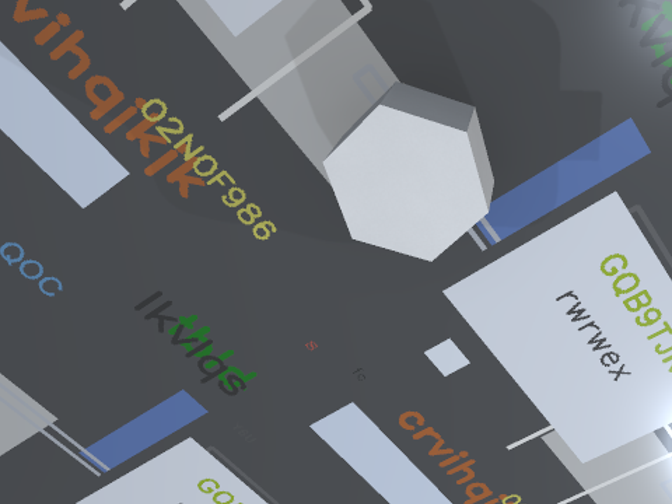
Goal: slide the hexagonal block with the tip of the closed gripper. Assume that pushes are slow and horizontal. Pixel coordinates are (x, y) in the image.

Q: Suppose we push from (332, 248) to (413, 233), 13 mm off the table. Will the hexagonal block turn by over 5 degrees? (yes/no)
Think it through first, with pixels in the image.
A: In the image, it goes mostly right.
The center of mass is at (414, 172).
The push's line passes below the center of mass.
Pushing right, below the center of mass, turns it counterclockwise.
Answer: yes
